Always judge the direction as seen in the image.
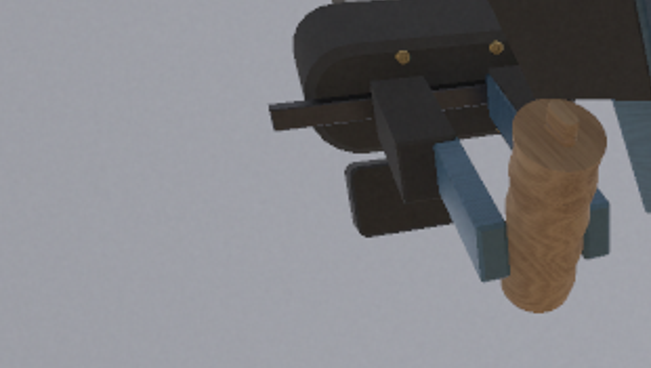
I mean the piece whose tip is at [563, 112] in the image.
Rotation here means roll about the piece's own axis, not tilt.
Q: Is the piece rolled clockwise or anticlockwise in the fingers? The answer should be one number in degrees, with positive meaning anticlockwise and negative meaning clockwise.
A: 22
